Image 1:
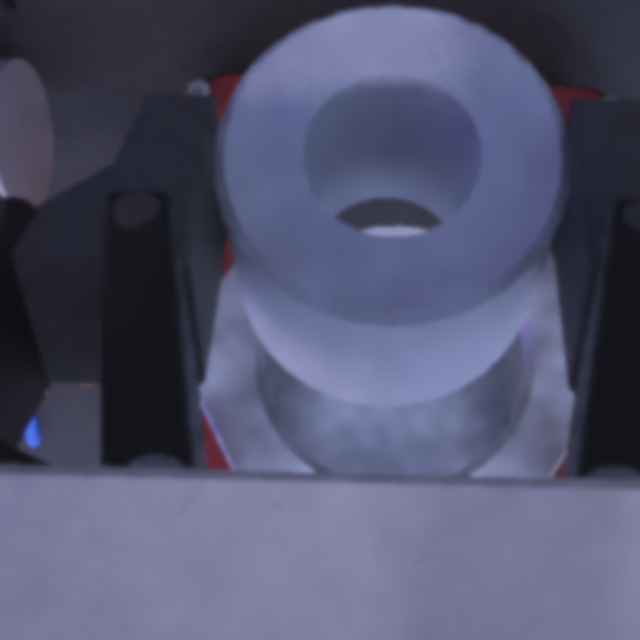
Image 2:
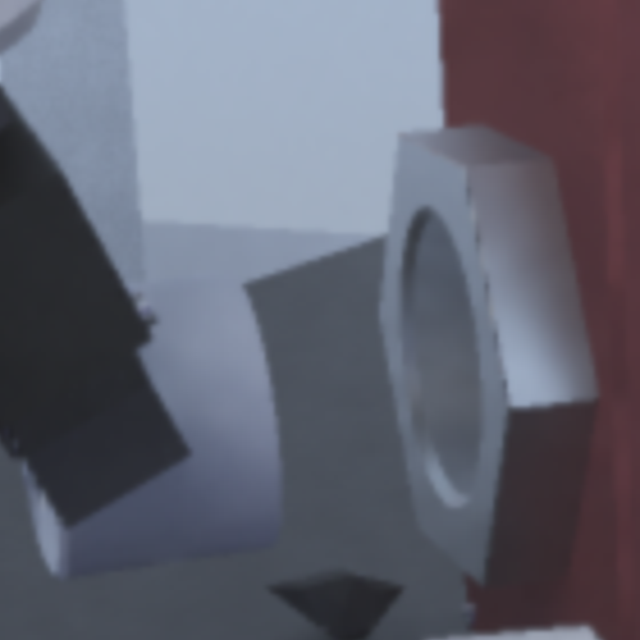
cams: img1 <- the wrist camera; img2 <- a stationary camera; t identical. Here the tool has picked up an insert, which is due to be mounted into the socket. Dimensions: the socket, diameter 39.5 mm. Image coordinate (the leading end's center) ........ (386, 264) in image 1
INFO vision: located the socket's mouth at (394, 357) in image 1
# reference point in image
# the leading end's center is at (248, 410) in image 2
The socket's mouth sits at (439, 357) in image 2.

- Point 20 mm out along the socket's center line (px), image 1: (396, 315)
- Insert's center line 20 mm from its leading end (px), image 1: (389, 196)
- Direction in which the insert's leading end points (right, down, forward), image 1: [0.02, 0.29, 0.96]
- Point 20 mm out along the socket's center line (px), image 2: (301, 372)
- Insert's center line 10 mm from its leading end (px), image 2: (178, 420)
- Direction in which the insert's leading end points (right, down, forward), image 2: [0.96, -0.16, 0.23]
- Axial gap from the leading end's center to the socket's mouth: 28 mm
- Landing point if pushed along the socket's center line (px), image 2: (443, 389)
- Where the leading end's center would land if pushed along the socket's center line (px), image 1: (385, 330)
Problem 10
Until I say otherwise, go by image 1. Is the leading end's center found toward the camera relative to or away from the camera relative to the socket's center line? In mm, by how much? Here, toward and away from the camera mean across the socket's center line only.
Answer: 4 mm away
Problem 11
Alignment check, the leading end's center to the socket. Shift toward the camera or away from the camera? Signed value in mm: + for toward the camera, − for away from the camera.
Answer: 4
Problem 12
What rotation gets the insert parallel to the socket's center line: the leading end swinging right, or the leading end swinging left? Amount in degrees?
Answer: 1° right
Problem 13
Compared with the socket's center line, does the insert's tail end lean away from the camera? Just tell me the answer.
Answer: Yes
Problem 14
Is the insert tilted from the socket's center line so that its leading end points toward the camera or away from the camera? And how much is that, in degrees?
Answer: 2° toward
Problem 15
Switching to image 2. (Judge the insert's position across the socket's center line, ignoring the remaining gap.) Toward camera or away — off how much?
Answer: 1 mm toward the camera.
